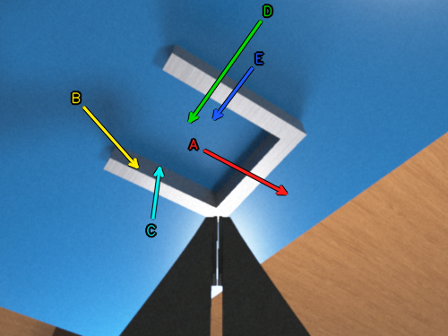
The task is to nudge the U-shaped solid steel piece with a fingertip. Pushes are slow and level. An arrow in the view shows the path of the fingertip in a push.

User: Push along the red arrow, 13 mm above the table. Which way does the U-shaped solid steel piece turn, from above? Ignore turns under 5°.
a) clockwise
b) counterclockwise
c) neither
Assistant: c
